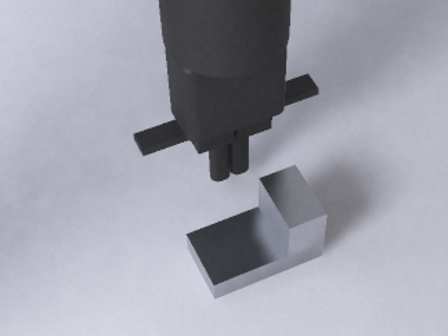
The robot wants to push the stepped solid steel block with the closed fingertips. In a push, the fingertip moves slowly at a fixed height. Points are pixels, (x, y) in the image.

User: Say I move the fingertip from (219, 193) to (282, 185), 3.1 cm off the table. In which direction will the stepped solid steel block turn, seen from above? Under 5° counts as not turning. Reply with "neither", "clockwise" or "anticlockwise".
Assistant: clockwise
